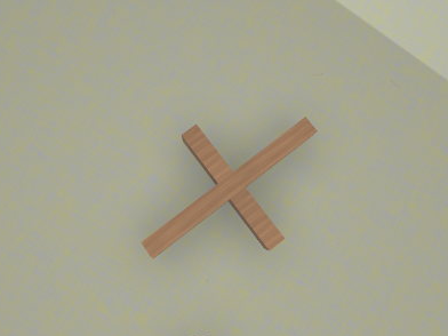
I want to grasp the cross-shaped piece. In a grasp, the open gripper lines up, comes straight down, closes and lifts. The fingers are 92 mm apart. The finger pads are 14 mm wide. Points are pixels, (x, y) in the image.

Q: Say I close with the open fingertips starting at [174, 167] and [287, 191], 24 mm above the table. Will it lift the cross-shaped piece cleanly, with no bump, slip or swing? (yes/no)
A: yes
